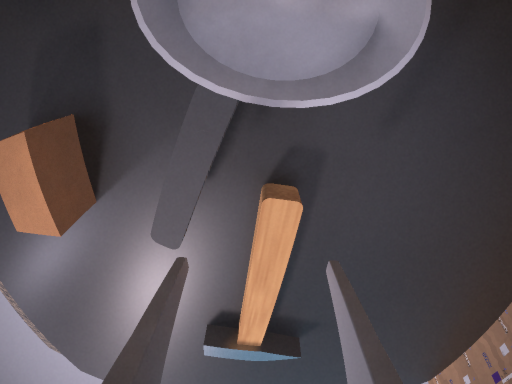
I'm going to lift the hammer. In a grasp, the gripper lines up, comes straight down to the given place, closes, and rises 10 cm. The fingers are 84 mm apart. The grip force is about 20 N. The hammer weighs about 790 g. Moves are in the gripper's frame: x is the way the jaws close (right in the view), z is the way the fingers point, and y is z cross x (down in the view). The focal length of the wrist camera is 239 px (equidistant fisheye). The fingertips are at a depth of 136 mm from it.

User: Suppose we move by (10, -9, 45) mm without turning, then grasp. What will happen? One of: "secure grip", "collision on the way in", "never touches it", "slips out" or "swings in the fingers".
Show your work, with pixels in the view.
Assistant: Open fingertips: (215, 211) and (329, 213)
Their height above the table: 13 mm
Way in: clear.
The fingers overlap it by 11 mm from their tips.
Width at the pads: 28 mm
Once gripped, the pads press on it about 5° from head-on.
Weight: about 790 g
Center of mass: (245, 340), 186 mm horizontally from the middle of where it's gripped
That's more twist than the pads can resist.
Answer: swings in the fingers

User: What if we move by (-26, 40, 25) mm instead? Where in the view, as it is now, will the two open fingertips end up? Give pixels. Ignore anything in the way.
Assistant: (172, 275) and (277, 281)

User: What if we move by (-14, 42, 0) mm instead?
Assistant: (179, 302) and (295, 307)

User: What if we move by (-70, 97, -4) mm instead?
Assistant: (135, 330) and (223, 344)
